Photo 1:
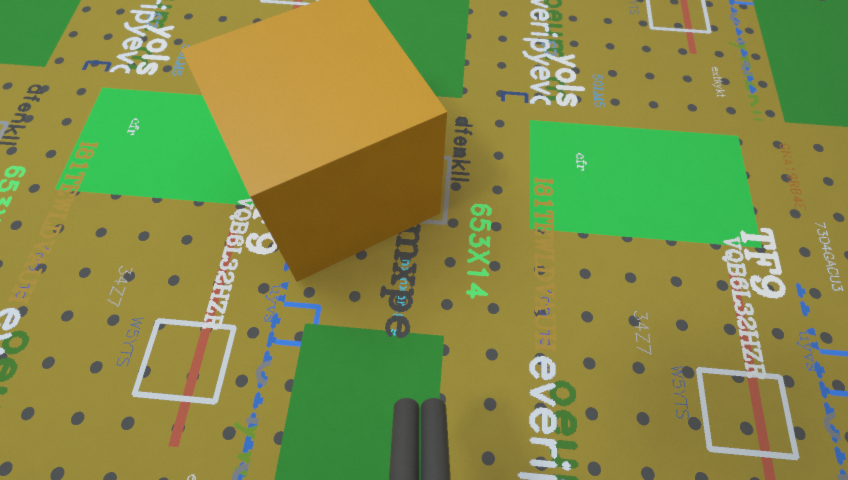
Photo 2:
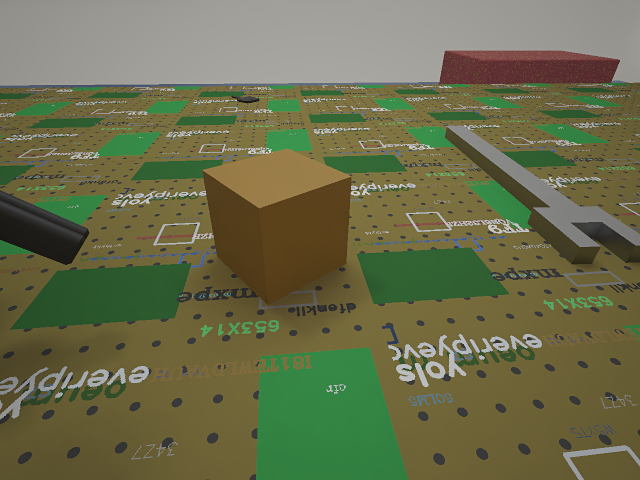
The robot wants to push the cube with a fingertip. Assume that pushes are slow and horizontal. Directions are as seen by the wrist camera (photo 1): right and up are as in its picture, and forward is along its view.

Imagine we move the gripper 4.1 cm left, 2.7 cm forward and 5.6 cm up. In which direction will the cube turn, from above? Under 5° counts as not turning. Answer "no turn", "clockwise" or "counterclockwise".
clockwise

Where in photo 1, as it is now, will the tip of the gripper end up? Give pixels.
[263, 172]

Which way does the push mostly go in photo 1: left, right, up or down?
up

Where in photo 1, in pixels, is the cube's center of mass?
[325, 141]

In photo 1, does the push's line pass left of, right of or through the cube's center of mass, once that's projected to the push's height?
Left of it
